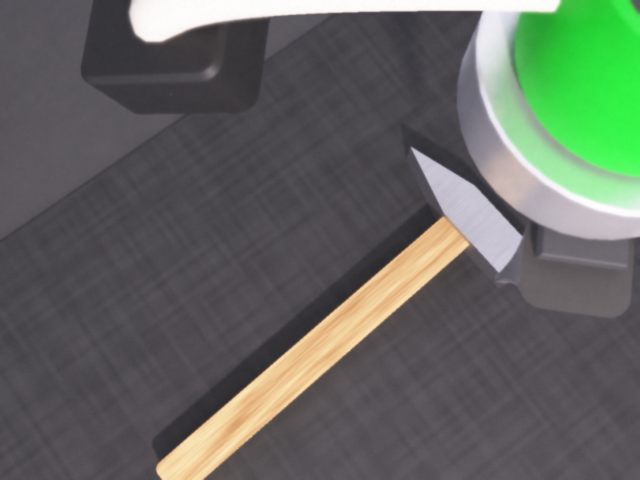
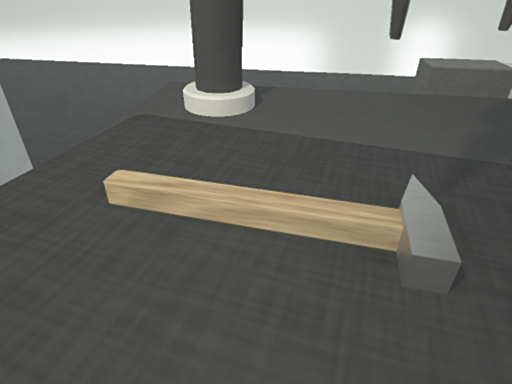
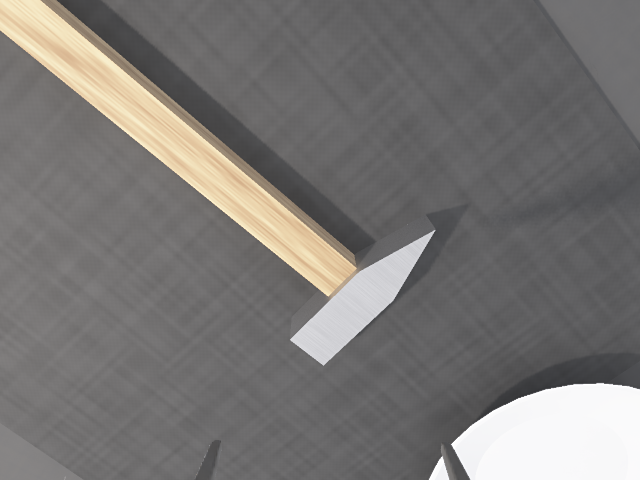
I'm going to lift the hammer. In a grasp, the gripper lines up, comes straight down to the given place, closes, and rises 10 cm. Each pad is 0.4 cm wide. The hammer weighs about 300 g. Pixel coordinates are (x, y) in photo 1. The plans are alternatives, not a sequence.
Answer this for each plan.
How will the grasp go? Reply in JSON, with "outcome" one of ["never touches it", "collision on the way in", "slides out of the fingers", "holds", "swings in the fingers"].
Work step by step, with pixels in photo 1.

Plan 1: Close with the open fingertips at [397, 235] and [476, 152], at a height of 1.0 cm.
Way in: clear.
The fingers overlap it by 1.2 cm from their tips.
Width at the pads: 1.6 cm
Once gripped, the pads press on it about 15° from head-on.
Weight: about 300 g
Center of mass: [453, 240], 2.8 cm horizontally from the middle of where it's gripped
The pads can hold that.
Answer: {"outcome": "holds"}

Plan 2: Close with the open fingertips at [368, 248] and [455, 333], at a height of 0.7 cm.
Way in: clear.
The fingers overlap it by 1.0 cm from their tips.
Width at the pads: 1.9 cm
Once gripped, the pads press on it head-on.
Weight: about 300 g
Center of mass: [453, 240], 3.5 cm horizontally from the middle of where it's gripped
The pads can hold that.
Answer: {"outcome": "holds"}

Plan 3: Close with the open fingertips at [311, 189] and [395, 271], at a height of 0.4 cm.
Way in: a finger hits the hammer at [401, 265].
Answer: {"outcome": "collision on the way in"}

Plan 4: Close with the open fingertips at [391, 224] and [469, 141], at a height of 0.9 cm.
Way in: clear.
The fingers overlap it by 1.3 cm from their tips.
Width at the pads: 1.2 cm
Once gripped, the pads press on it about 15° from head-on.
Weight: about 300 g
Center of mass: [453, 240], 3.5 cm horizontally from the middle of where it's gripped
The pads can hold that.
Answer: {"outcome": "holds"}

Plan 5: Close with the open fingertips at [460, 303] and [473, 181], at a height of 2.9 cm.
Way in: clear.
Between the pads: nothing. They close 0.7 cm short of it.
Answer: {"outcome": "never touches it"}
